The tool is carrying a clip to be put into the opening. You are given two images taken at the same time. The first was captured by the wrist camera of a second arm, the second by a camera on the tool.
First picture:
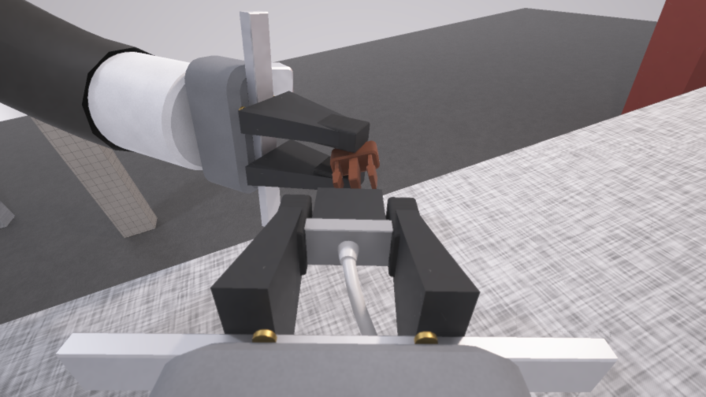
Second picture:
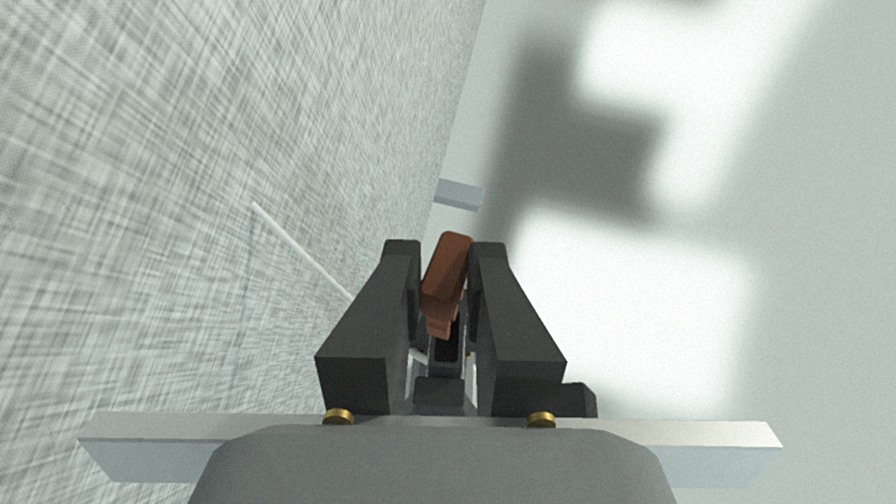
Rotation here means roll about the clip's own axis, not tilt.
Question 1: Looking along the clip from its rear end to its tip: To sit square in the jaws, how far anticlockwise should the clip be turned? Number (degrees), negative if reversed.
17.1
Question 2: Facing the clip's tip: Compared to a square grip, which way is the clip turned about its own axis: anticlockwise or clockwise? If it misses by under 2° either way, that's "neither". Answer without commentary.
Anticlockwise
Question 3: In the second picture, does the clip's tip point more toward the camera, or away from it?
Away
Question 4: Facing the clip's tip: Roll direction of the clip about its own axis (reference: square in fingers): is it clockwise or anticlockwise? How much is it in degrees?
17.1° anticlockwise
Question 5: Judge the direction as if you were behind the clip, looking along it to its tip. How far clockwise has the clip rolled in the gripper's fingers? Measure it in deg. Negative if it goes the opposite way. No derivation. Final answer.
17.1
